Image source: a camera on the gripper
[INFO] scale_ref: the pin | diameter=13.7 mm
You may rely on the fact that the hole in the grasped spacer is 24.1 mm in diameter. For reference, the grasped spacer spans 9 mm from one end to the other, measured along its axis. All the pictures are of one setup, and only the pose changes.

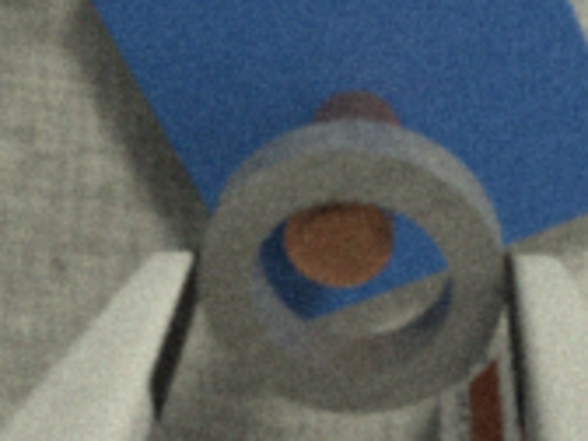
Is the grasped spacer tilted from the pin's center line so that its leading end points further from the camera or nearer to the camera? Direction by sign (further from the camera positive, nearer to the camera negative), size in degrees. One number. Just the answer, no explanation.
0.0
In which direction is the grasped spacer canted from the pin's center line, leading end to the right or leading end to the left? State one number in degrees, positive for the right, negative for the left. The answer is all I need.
0.0
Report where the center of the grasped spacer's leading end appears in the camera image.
(355, 254)
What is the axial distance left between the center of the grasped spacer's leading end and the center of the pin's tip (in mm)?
0.2

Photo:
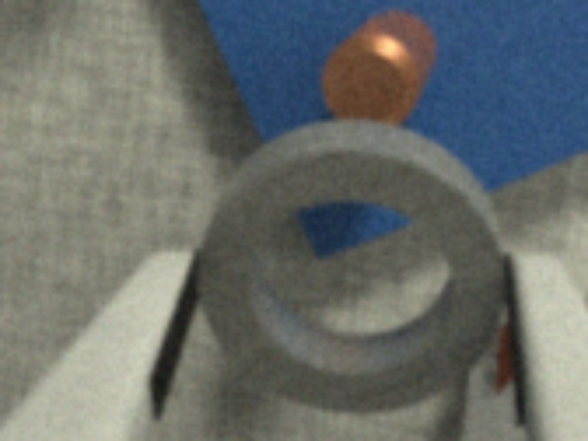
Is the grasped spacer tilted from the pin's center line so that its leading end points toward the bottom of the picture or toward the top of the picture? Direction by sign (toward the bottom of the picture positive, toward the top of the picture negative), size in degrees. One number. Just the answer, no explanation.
-12.5
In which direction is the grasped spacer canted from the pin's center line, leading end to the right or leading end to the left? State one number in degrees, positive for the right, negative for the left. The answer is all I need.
-3.7
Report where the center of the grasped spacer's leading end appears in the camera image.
(355, 254)
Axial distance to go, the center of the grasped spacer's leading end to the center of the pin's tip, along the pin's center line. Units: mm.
Unclear from nearly end-on: probably 12 to 30 mm. A look from the side would settle it.

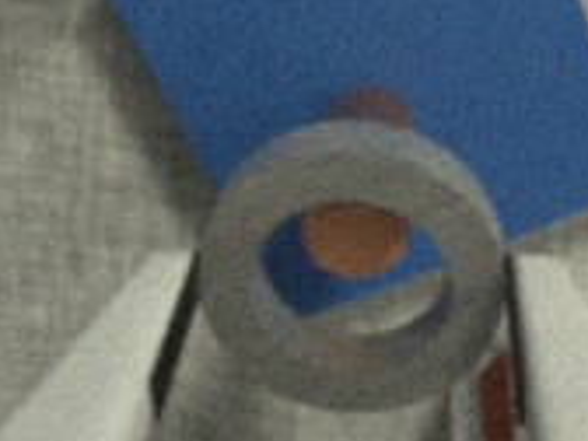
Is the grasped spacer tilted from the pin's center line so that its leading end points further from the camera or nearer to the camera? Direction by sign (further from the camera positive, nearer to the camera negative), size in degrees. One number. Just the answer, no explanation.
-0.2
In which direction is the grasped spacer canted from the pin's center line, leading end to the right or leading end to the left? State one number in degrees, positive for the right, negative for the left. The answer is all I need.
0.1
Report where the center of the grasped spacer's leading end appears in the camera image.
(355, 253)
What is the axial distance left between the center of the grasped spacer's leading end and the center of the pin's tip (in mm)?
3.8
